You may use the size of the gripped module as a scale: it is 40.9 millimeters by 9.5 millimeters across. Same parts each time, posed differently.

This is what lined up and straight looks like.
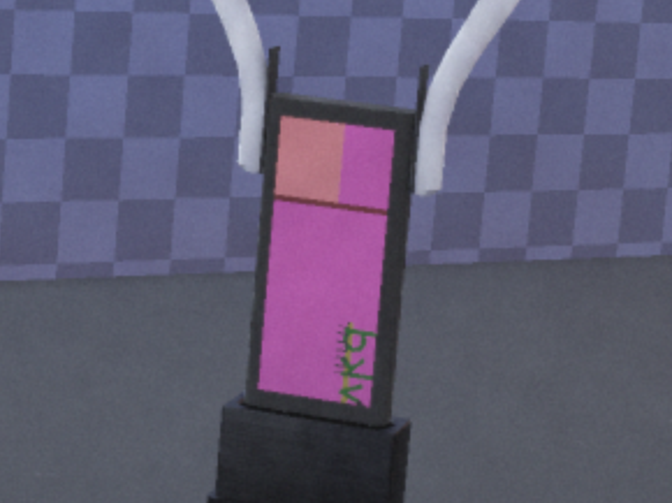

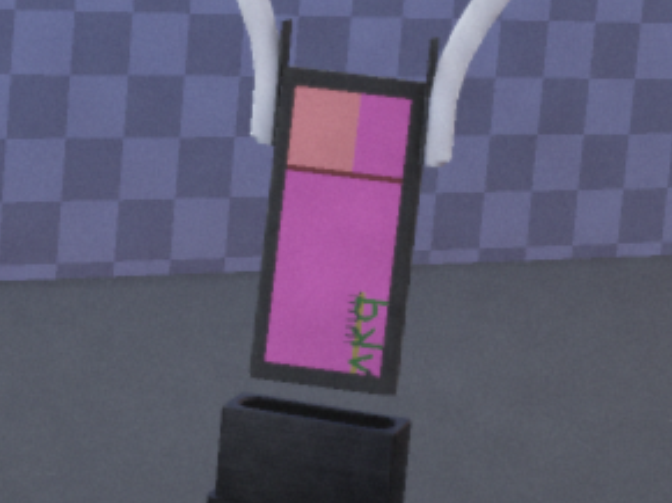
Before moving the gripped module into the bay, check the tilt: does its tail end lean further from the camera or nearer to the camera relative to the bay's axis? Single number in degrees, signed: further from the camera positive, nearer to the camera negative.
+6
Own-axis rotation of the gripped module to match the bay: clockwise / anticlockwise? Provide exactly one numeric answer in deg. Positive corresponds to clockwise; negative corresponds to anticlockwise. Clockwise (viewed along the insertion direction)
+8
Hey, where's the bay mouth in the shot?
(317, 412)

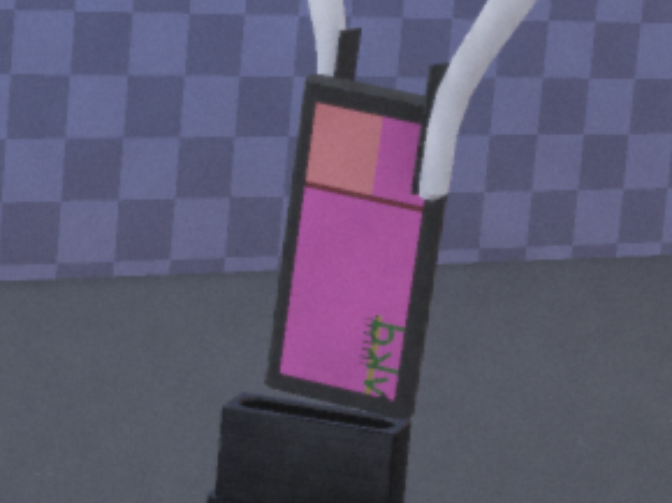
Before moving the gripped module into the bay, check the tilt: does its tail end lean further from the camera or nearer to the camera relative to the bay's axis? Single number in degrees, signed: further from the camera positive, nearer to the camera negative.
-8
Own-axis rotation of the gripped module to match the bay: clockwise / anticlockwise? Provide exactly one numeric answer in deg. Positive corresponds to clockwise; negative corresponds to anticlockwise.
+1
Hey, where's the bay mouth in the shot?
(317, 412)

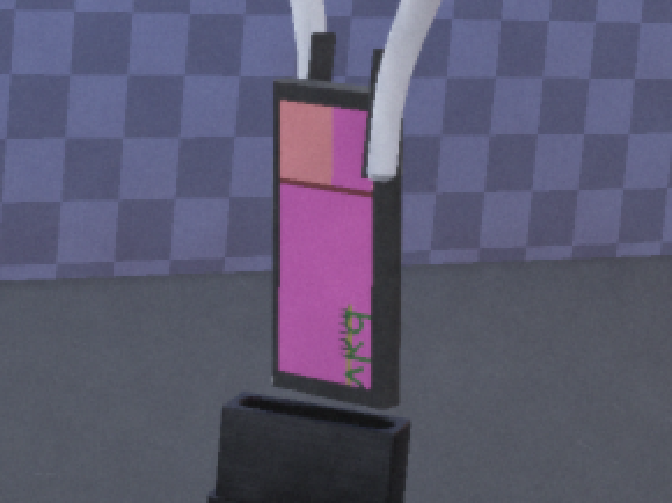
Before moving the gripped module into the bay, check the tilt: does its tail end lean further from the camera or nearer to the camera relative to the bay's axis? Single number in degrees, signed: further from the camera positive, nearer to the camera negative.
-1
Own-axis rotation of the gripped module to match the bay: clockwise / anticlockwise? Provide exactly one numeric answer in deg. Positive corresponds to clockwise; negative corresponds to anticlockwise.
-22
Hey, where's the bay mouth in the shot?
(317, 412)

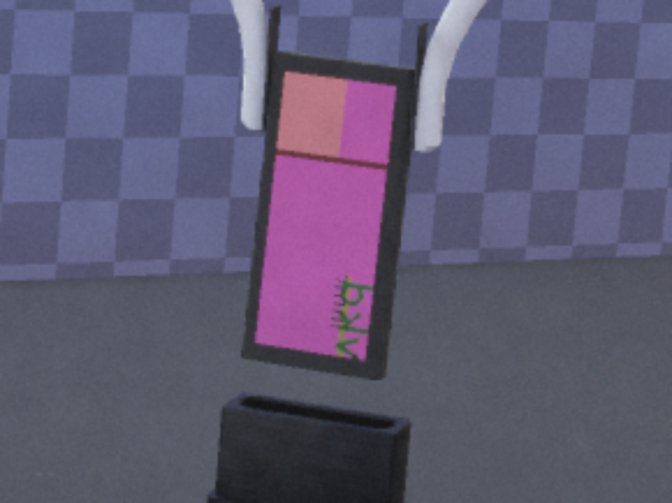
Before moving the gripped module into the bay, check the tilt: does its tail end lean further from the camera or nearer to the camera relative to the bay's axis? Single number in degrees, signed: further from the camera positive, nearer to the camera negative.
+3
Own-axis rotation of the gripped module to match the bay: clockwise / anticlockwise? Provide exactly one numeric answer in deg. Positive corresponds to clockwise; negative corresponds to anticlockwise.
0
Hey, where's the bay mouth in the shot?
(317, 412)

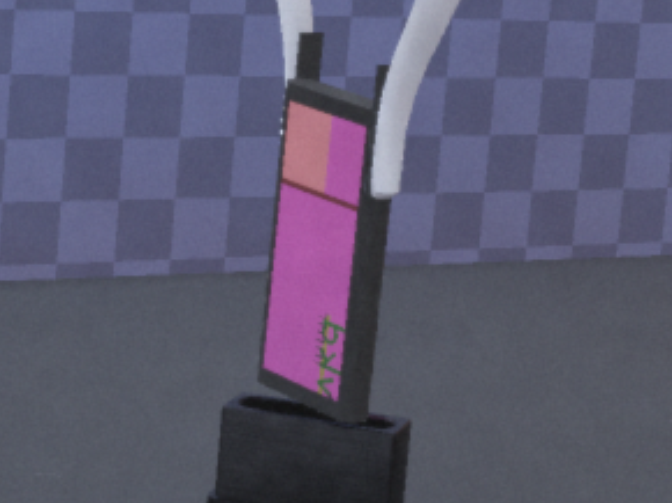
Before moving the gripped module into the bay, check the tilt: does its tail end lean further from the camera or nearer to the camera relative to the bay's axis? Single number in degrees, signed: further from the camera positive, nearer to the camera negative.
-3
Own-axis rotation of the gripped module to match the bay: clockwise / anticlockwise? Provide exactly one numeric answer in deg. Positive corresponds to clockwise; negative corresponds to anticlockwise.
-33
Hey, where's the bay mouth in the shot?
(317, 412)

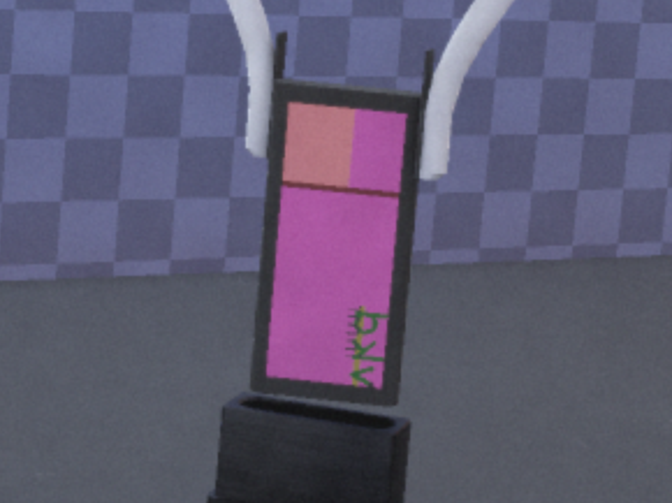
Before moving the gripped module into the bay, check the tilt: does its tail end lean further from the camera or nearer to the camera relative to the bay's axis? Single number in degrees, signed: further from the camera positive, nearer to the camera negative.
0
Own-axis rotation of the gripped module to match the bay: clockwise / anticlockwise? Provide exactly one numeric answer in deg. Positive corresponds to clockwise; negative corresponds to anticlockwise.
+11
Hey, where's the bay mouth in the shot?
(317, 412)

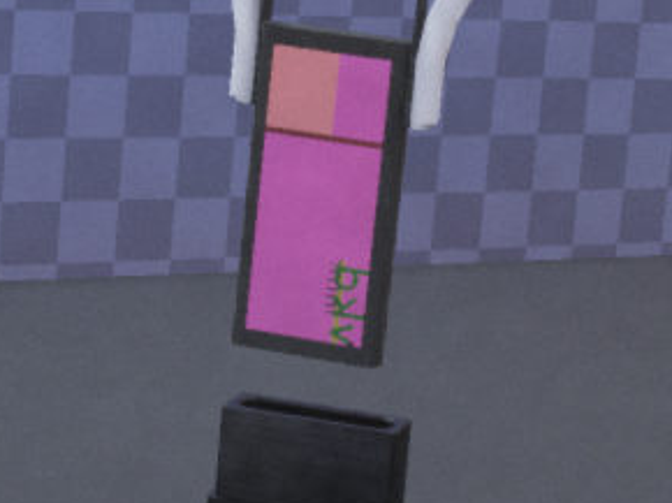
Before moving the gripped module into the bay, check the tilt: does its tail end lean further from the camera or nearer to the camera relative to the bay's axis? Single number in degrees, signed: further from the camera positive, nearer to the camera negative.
0
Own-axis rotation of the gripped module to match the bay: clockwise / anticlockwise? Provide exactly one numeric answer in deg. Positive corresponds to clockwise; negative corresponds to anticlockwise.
0
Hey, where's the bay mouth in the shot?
(317, 412)
